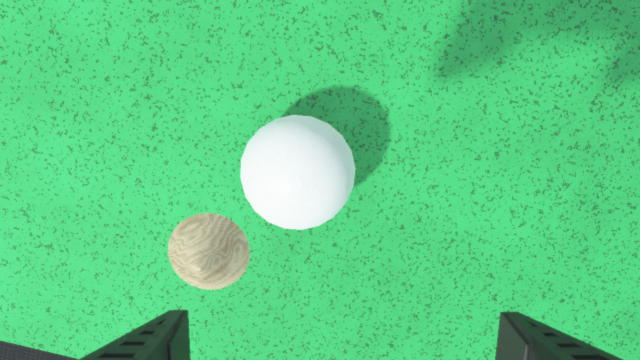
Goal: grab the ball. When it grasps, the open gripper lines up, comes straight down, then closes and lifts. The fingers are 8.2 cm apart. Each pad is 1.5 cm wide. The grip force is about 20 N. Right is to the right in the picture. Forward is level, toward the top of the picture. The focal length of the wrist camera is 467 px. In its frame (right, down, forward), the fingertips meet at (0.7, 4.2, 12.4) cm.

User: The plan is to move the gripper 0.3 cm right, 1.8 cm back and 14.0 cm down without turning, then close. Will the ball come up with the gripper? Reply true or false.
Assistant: false
